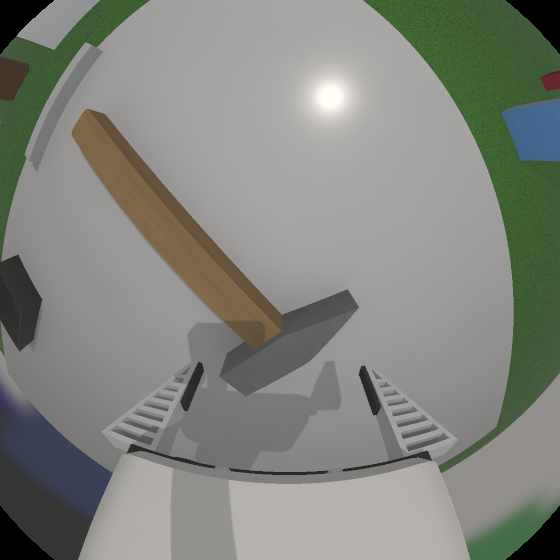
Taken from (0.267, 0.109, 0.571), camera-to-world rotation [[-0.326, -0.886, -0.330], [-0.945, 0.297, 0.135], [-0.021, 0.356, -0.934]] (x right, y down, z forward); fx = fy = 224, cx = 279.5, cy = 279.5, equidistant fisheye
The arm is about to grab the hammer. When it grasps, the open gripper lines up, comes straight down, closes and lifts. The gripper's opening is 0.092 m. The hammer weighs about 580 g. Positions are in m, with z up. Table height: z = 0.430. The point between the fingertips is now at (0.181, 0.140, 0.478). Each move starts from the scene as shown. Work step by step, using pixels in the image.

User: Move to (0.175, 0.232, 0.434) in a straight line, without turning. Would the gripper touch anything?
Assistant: Path of the gripper's tip: (281, 371) to (184, 358)
Height above the table: 0.048 m to 0.004 m
After 0.049 m, a finger hits the hammer at (290, 365).
Answer: Yes

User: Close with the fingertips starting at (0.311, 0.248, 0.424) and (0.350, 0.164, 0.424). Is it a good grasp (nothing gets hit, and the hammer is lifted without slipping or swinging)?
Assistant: Open fingertips: (107, 218) and (171, 123)
Their height above the table: -0.006 m
Way in: a finger hits the table at (101, 217).
Answer: No.
